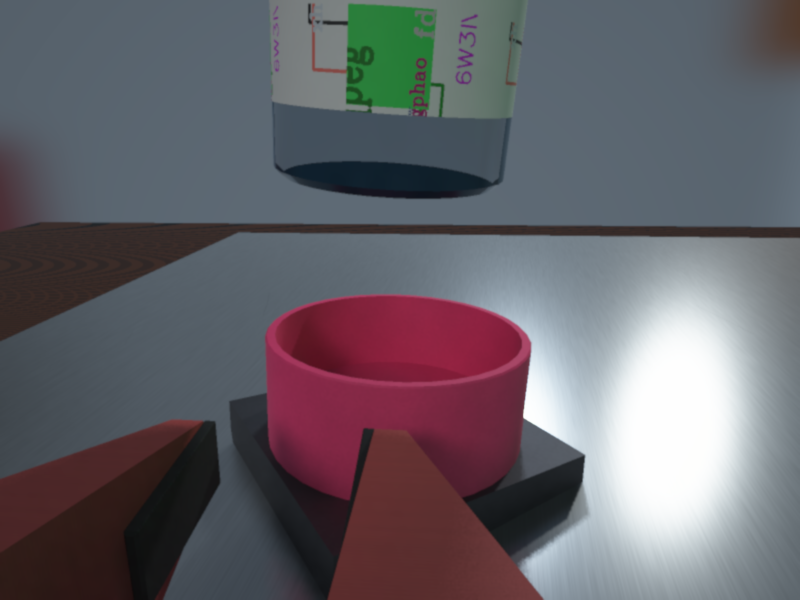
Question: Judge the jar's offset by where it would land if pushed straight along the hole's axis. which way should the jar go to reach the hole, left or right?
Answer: right
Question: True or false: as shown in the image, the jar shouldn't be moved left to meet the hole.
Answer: True
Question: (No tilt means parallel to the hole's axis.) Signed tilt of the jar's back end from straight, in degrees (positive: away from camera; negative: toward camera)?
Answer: -5°
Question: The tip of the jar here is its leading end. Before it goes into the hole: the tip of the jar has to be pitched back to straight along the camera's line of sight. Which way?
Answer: Toward the lens
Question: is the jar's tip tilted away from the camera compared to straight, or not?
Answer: yes
